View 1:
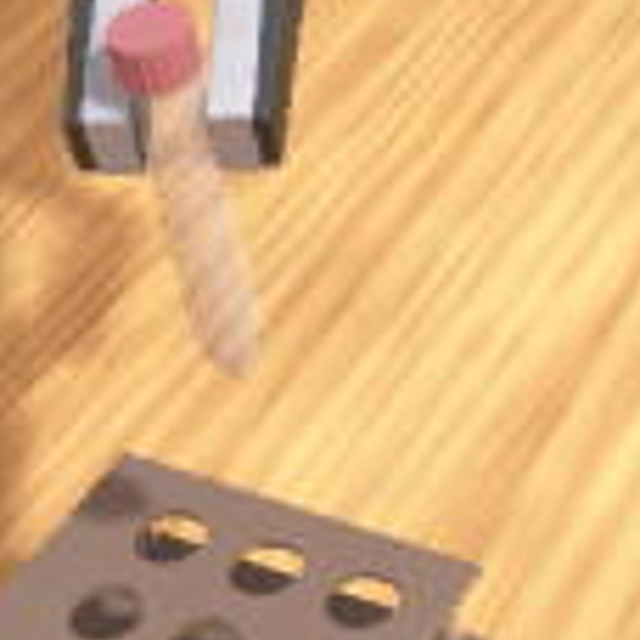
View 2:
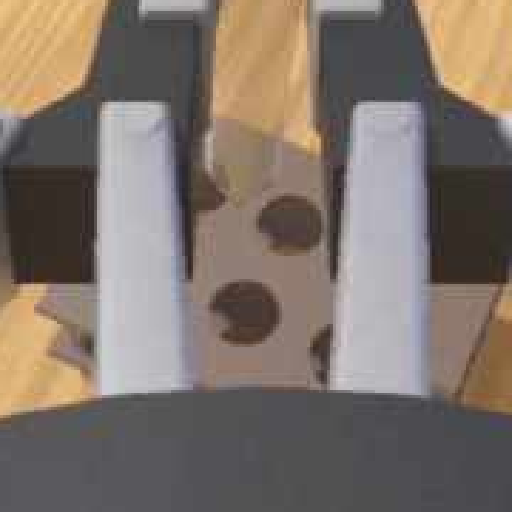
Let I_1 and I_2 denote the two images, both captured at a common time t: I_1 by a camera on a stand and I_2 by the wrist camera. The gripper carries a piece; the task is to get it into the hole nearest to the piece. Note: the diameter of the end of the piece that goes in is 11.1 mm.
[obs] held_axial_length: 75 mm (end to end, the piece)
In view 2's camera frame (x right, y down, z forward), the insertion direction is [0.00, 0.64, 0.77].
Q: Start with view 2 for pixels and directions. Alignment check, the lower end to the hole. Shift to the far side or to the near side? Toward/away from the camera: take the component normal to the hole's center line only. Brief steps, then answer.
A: View 2: lower end at (239, 199), hole at (244, 312)
View 1: lower end at (239, 376), hole at (264, 568)
Let g be the gap along the axis, d the offset away from view 2's camera, and s the offset to the right in view 2
s ≈ -0.4 mm
In view 2 it looks 17.2 mm out along the axis: 0.44 g + 0.9 d = 17.2
In view 1 it looks 31.8 mm out along the axis: 0.72 g - 0.68 d + 0.13 s = 31.8
Solving: g = 42.6 mm, d = -1.7 mm
Final answer: far side

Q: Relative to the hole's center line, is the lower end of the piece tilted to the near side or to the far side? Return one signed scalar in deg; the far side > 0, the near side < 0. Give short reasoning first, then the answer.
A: Lower end at (239, 199)
30 mm back along its center line: (250, 82)
If it were straight, that would be at (236, 89)
The difference has a component of 6.9 px to the far side
At about 5.86 px/mm, that's 6.9 / 5.86 = 1.2 mm
Its upper end leans asin(1.2 / 30) = 2° that way, so its lower end points to the near side
Final answer: -2

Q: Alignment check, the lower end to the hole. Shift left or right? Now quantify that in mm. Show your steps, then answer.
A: Lower end at (239, 199), hole at (244, 312)
Gap along the axis ≈ 42.7 mm
Pushed straight in, it lands at (242, 321)
Its miss has a component of 2.3 px left
Scale that way ≈ 5.53 px/mm
Offset = 2.3 / 5.53 = 0.4 mm
Final answer: right, 0.4 mm

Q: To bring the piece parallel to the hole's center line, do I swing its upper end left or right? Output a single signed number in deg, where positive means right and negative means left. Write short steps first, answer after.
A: Lower end at (239, 199)
30 mm back along its center line: (250, 82)
If it were straight, that would be at (236, 89)
The difference has a component of 14.2 px right
At about 7.15 px/mm, that's 14.2 / 7.15 = 2.0 mm
Its upper end leans asin(2.0 / 30) = 4° that way, so its lower end points left
Final answer: -4
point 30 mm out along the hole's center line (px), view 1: (244, 440)
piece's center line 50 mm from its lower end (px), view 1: (180, 148)
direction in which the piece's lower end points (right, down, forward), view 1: [0.08, 0.81, 0.58]
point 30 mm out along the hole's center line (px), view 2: (242, 230)
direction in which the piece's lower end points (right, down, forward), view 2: [-0.07, 0.67, 0.74]
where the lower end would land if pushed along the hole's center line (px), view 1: (267, 561)
